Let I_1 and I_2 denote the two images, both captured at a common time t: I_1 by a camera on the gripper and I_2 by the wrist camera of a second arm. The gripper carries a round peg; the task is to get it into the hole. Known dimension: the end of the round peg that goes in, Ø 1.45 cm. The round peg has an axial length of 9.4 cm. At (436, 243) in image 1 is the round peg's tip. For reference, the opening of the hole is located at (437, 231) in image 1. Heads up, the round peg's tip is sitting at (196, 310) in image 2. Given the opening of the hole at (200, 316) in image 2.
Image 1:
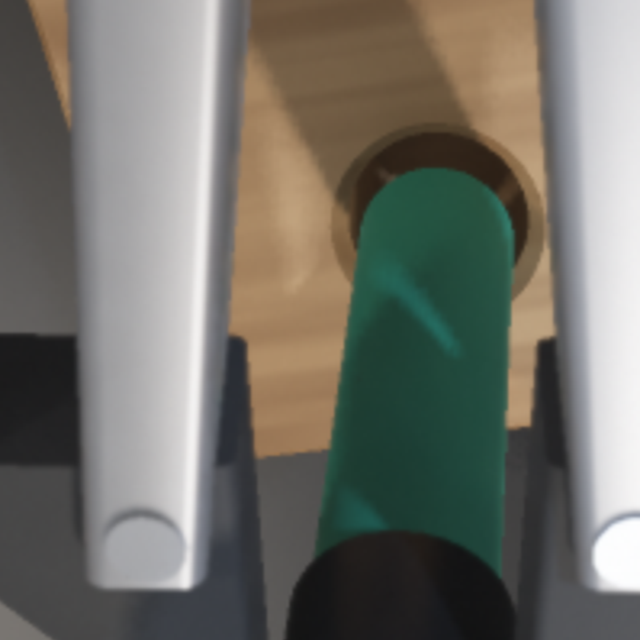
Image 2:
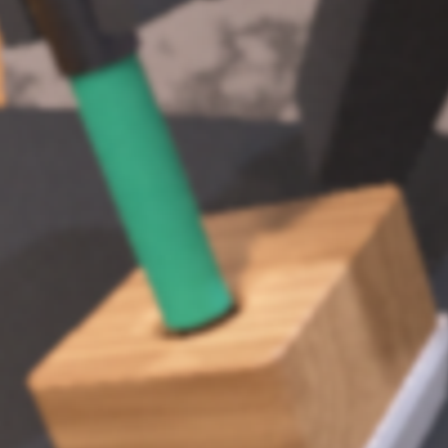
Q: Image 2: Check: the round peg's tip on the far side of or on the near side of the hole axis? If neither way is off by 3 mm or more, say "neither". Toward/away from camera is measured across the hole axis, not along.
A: neither
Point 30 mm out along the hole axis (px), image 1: (420, 418)
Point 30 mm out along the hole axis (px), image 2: (149, 180)
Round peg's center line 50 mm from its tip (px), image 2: (108, 78)
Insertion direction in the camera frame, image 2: [0.38, 0.89, 0.26]
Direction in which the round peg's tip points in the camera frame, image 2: [0.38, 0.89, 0.26]
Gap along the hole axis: 1.6 mm
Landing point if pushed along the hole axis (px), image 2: (199, 317)
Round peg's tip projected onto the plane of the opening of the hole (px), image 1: (437, 235)
